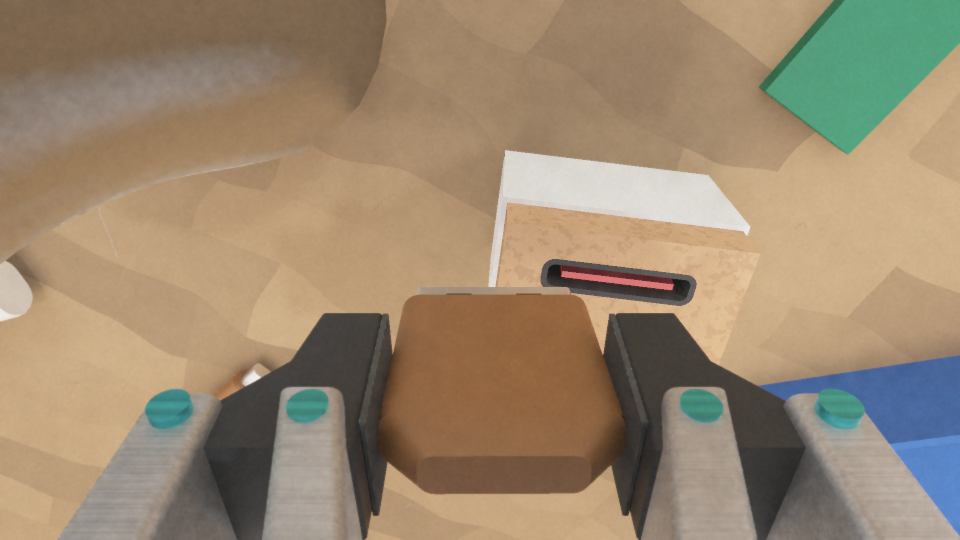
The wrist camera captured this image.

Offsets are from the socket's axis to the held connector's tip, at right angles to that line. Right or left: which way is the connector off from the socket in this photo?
It's off to the left.
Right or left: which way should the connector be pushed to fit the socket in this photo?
It should be pushed to the right.
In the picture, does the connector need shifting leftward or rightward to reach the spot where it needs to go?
It needs shifting rightward.
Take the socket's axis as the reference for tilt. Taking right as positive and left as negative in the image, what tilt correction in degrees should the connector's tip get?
3.9°
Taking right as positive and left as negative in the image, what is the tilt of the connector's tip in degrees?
-3.9°
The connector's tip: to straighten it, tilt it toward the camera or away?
Toward, by 2.2°.
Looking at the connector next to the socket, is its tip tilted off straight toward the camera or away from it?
Its tip is tilted off away from the camera.
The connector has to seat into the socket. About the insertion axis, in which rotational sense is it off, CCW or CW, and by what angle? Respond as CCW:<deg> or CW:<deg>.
CCW:6.1
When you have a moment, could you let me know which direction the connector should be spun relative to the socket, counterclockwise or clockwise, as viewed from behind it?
Clockwise
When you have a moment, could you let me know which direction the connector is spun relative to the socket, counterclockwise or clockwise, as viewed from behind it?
Counterclockwise
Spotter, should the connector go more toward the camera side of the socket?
No
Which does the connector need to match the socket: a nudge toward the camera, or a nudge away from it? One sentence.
It needs a nudge away from the camera.
